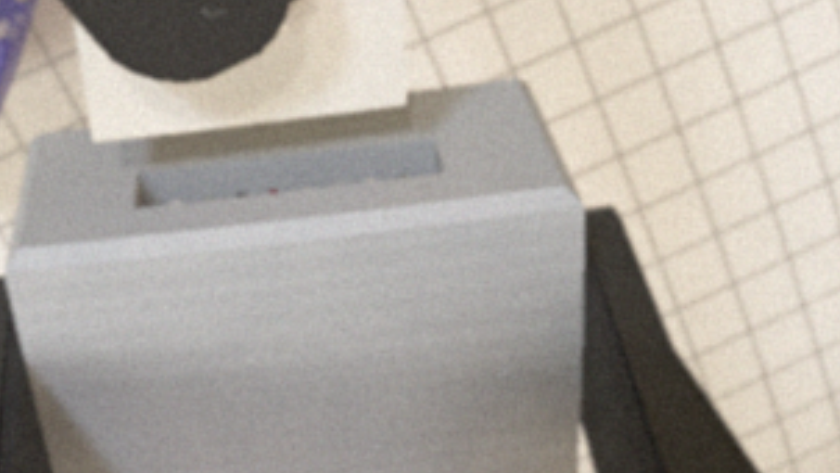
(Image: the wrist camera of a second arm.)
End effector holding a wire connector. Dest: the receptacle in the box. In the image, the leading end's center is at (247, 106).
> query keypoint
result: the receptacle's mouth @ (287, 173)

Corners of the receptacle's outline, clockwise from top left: (136, 172), (434, 138), (445, 172), (134, 208)
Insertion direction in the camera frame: [0.11, 0.90, 0.42]
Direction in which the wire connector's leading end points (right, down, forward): [0.07, 0.83, 0.55]
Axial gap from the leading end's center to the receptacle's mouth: 6 mm
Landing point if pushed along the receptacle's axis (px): (255, 174)

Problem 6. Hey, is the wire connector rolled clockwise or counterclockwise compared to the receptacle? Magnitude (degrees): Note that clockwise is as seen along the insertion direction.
3° counterclockwise

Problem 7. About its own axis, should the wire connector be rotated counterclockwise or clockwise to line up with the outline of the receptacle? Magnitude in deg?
3° clockwise

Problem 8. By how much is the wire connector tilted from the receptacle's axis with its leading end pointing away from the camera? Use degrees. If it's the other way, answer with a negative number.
8

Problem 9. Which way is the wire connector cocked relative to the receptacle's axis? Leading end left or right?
Left

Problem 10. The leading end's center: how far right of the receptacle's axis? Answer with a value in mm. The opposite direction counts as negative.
-2

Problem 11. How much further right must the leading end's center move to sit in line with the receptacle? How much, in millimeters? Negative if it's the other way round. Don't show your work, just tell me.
2
